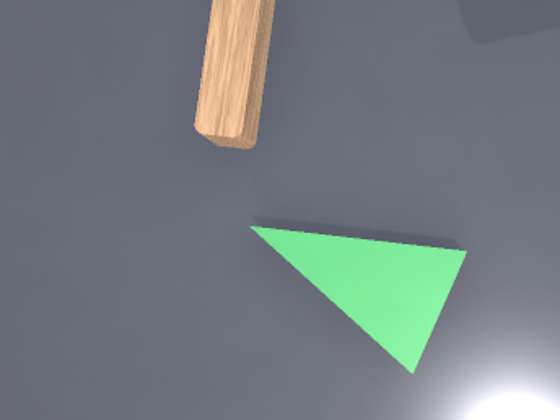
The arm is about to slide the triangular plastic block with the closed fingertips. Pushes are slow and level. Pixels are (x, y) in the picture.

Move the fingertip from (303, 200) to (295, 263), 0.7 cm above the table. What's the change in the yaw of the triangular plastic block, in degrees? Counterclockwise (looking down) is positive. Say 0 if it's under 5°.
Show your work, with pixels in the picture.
In the picture, it goes mostly down.
The center of mass is at (377, 283).
The push's line passes left of the center of mass.
Pushing down, left of the center of mass, turns it counterclockwise.
Answer: 15
